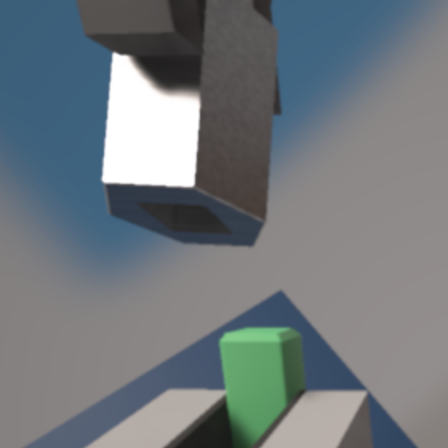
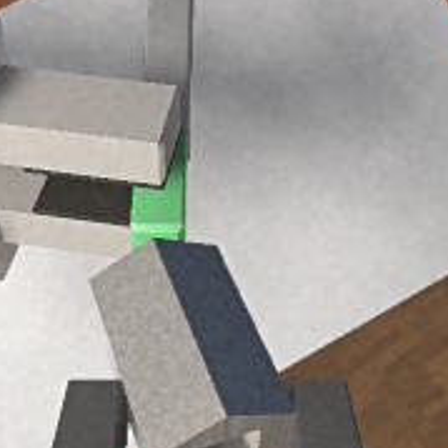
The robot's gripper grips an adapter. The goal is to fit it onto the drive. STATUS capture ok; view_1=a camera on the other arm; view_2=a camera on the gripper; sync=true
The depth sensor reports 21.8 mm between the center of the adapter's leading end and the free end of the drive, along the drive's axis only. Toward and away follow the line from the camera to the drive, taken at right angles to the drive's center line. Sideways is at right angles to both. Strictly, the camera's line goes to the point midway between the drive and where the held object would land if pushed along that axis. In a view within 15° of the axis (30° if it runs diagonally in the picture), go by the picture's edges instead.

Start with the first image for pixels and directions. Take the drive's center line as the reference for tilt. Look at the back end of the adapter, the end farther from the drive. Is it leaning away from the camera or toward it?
Away

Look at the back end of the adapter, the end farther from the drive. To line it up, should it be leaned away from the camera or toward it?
Toward it
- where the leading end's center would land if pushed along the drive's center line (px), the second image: (159, 209)
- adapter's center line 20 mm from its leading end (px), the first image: (194, 122)
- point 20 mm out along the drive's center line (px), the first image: (250, 228)
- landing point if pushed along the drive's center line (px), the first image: (202, 329)
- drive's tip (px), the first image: (261, 330)
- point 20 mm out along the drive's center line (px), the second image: (154, 313)
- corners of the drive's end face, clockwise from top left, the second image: (134, 231), (179, 231), (180, 261), (137, 261)

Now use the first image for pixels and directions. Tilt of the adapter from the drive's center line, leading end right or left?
left

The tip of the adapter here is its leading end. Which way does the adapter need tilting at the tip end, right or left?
Right
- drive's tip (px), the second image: (158, 246)
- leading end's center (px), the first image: (187, 219)

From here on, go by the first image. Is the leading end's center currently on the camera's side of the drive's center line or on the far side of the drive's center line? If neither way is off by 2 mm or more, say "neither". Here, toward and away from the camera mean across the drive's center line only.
far side

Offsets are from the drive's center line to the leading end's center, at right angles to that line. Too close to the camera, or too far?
Too far.

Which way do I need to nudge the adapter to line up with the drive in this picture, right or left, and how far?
Right, 11 mm

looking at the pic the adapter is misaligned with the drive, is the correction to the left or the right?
to the right
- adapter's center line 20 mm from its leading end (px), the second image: (186, 362)
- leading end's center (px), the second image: (155, 284)
